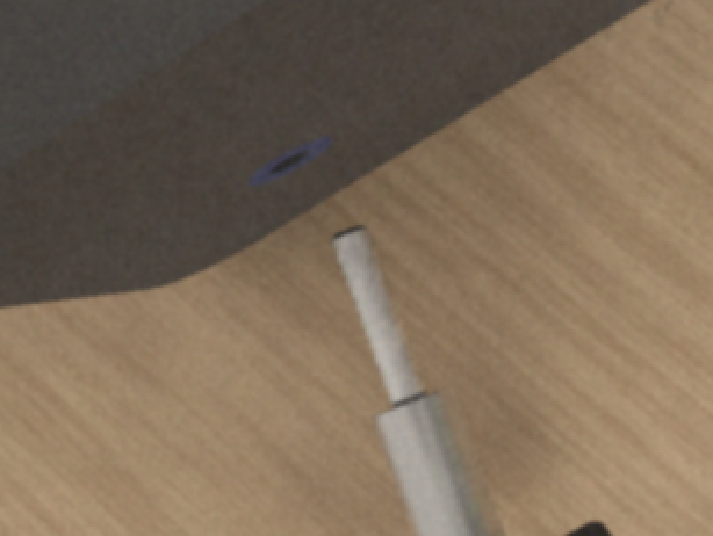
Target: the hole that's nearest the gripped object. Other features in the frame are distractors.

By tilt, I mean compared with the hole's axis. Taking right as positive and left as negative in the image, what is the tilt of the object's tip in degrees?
8°

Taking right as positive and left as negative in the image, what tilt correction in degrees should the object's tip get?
-8°

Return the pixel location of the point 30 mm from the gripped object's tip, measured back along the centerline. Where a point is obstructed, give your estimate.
(454, 519)

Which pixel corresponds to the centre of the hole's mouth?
(290, 161)

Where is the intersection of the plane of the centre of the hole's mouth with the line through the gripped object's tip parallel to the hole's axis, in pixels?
(314, 168)

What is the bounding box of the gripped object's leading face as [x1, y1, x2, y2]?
[334, 224, 361, 234]

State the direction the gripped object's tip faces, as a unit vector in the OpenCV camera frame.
[-0.35, -0.93, 0.12]

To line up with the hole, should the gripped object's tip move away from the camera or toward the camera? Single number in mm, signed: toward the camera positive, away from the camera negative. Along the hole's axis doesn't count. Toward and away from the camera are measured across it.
8.9

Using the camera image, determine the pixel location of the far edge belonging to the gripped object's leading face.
(348, 230)

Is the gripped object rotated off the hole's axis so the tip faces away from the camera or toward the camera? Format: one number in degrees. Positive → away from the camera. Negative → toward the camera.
-4

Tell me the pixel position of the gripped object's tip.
(348, 229)

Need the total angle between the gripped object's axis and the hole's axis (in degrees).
9°
